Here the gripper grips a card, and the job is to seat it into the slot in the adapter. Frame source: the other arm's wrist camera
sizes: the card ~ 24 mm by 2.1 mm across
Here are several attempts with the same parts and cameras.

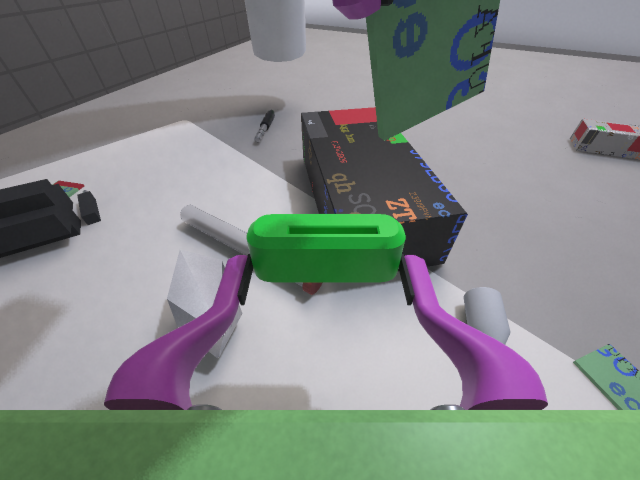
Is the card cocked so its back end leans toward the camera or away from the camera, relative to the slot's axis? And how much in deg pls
toward, 11 degrees
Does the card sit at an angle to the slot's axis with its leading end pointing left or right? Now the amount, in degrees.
right, 12 degrees
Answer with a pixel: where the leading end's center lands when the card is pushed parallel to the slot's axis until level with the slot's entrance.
(404, 231)

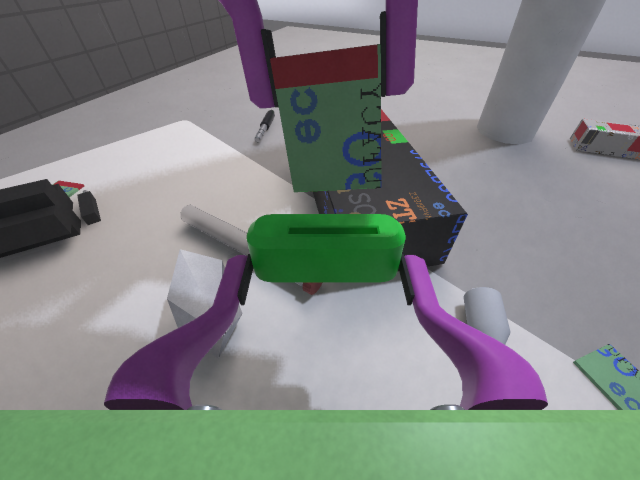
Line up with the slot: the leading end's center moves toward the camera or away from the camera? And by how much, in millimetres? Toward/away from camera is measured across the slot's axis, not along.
toward, 7 mm
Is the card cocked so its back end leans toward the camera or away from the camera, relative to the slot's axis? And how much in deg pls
away, 9 degrees
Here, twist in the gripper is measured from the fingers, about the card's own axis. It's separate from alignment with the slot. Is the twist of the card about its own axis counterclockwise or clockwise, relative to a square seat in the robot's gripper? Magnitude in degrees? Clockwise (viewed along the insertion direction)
0 degrees
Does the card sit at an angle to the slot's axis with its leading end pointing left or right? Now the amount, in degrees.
right, 6 degrees
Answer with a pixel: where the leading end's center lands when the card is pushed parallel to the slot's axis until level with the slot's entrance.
(336, 214)

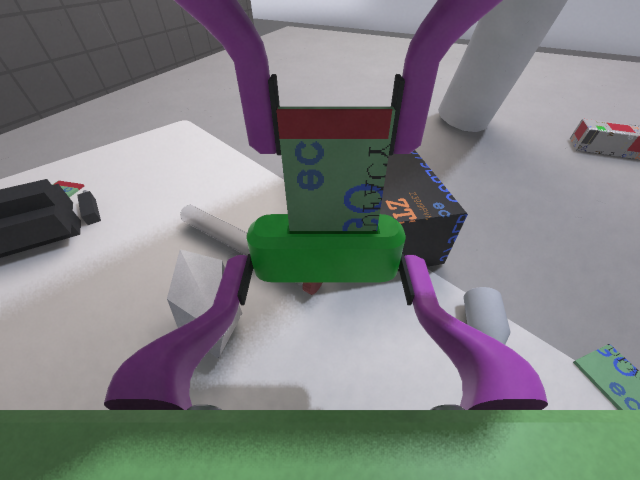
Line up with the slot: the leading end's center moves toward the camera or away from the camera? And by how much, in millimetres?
0 mm
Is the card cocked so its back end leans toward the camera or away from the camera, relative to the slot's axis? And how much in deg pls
0 degrees
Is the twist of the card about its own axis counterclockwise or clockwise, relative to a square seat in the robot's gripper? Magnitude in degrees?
0 degrees
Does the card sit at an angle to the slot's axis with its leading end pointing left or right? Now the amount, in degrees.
0 degrees
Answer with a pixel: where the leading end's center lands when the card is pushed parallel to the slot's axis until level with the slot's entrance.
(333, 229)

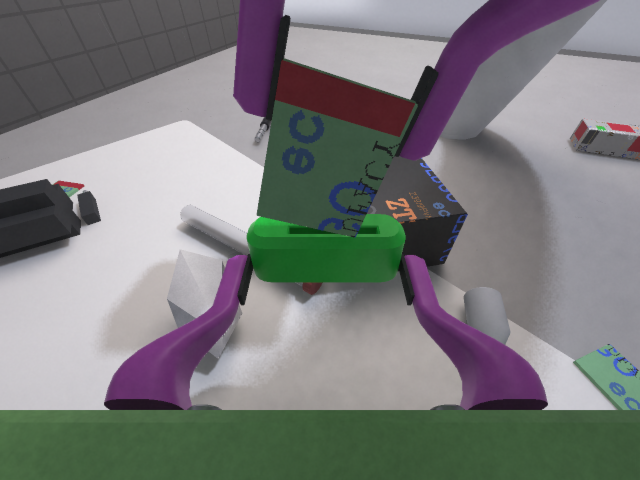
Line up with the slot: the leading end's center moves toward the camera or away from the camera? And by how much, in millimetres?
away, 8 mm
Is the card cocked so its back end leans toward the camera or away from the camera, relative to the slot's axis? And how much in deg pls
0 degrees
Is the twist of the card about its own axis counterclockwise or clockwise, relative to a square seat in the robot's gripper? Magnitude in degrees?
0 degrees
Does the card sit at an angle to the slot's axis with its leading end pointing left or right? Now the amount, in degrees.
left, 16 degrees
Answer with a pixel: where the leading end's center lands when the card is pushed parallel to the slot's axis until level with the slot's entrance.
(308, 249)

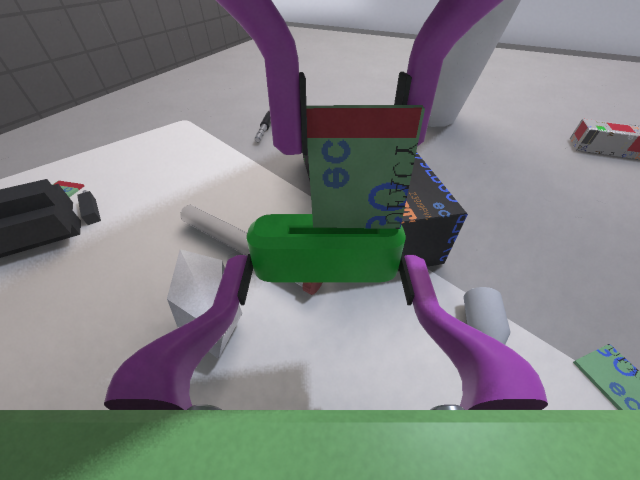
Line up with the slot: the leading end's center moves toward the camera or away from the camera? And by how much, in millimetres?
toward, 2 mm
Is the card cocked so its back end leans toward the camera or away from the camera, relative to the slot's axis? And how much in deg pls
toward, 2 degrees
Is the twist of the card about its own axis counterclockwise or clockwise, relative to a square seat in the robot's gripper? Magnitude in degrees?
clockwise, 10 degrees
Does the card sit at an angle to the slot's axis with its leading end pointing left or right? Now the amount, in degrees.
right, 1 degree
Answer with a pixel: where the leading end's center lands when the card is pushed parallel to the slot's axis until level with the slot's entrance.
(356, 227)

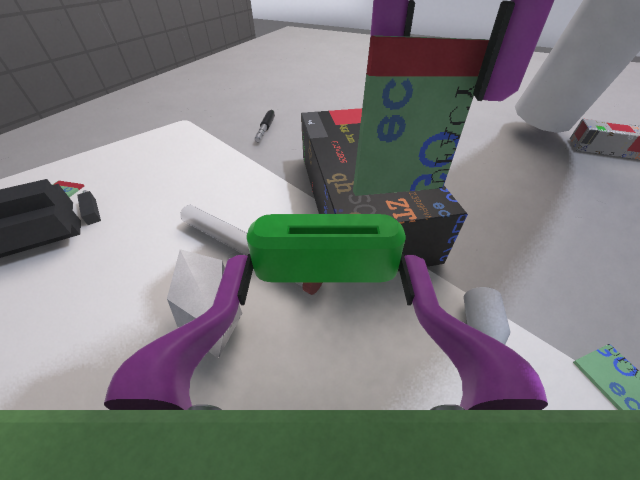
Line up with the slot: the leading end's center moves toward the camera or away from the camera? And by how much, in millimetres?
toward, 4 mm
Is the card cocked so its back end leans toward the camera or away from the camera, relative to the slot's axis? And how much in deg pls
away, 3 degrees
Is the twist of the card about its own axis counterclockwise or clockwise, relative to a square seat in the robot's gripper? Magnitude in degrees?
counterclockwise, 24 degrees
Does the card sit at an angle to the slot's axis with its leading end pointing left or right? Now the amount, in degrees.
left, 2 degrees
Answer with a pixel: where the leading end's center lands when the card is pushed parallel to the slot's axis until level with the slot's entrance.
(391, 226)

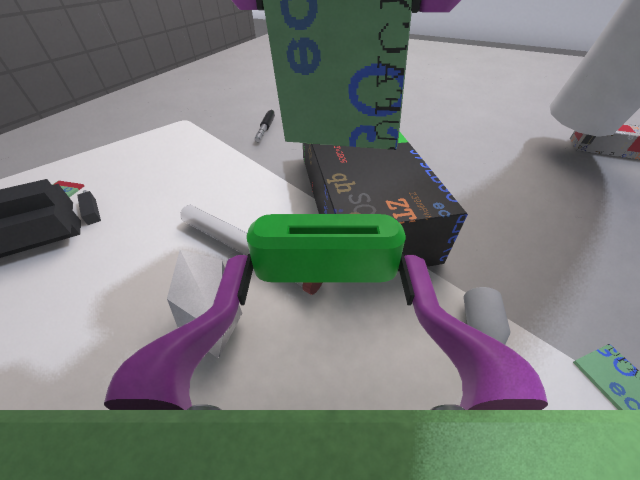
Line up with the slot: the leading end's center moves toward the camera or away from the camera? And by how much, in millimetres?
away, 3 mm
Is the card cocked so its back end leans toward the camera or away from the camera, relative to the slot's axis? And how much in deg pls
0 degrees
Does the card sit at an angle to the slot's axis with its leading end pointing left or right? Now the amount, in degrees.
right, 4 degrees
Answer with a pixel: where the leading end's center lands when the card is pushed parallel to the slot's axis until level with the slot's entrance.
(336, 236)

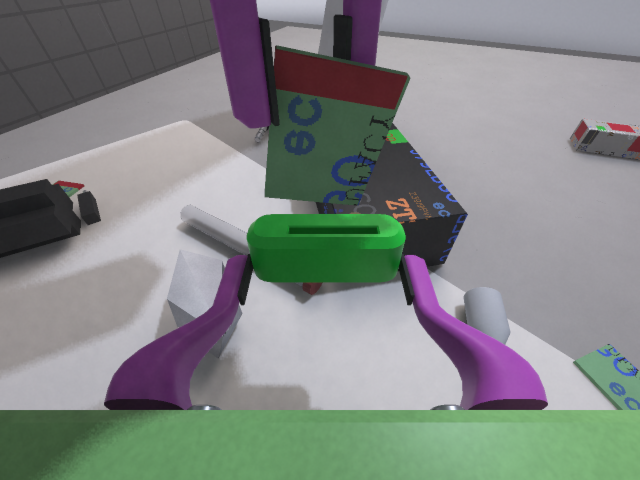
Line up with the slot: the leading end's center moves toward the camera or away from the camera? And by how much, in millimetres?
0 mm
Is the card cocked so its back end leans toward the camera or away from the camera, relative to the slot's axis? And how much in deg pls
toward, 8 degrees
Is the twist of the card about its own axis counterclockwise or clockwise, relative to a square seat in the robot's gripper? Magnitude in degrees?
clockwise, 21 degrees
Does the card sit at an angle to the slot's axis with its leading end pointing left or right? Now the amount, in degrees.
left, 12 degrees
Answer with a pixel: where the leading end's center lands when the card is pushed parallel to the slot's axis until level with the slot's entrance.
(313, 230)
